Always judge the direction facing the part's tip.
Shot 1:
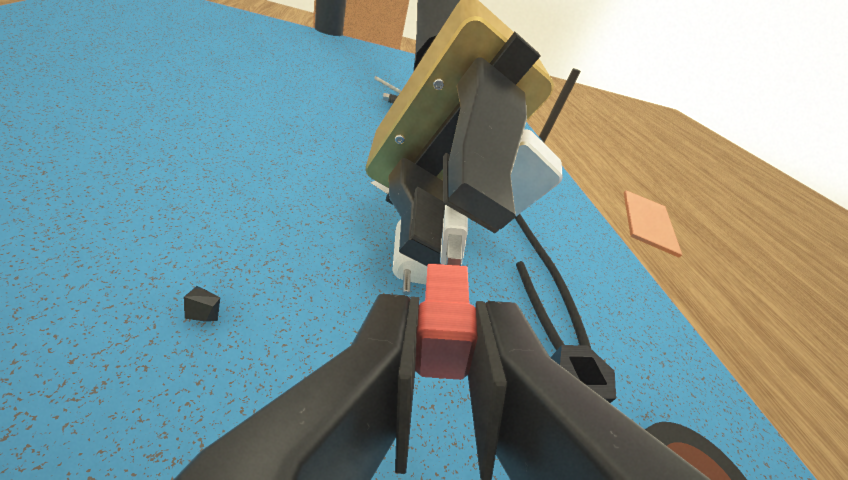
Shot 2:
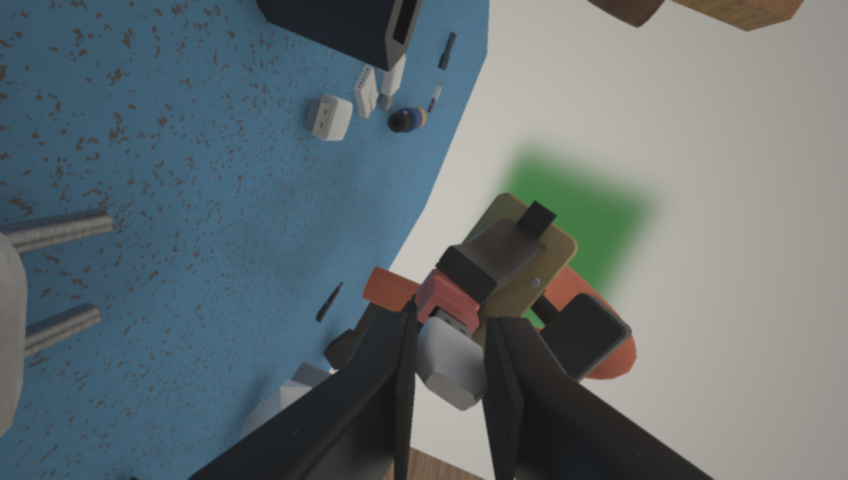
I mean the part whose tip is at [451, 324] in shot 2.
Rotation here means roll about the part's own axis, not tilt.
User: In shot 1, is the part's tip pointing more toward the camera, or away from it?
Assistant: toward
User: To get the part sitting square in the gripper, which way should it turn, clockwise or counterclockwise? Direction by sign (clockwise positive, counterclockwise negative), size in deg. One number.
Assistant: 32.0
